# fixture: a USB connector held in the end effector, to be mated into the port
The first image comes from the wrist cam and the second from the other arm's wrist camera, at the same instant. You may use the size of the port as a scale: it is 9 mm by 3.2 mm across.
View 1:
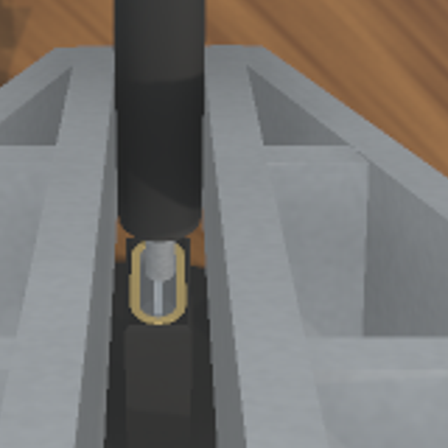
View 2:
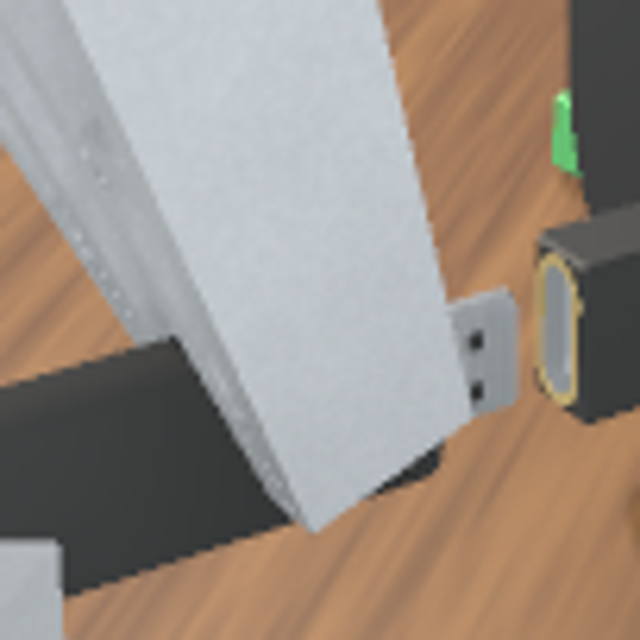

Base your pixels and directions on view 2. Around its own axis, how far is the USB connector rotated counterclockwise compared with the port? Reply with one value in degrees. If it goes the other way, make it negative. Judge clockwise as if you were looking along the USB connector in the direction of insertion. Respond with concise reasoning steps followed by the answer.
Across its tip, its midline runs from (508, 288) to (509, 401)
Matched to the port, that would run from (508, 288) to (509, 401)
So it's rolled about 0°
Final answer: 0

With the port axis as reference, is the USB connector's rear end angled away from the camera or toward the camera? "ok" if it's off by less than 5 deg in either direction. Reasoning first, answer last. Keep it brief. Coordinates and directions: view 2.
If it were straight, the USB connector would be seen about 62° from end-on
It's seen about 62° from end-on
Its rear end leans 62 - 62 = 0°
Final answer: ok
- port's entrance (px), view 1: (158, 280)
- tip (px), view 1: (159, 249)
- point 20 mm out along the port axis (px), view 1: (157, 103)
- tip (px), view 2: (509, 345)
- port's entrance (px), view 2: (557, 330)
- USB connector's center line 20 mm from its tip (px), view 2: (236, 430)
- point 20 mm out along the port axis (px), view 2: (289, 414)
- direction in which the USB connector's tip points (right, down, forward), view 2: [0.83, -0.31, 0.46]
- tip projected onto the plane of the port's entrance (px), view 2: (556, 330)
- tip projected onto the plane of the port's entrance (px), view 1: (160, 279)
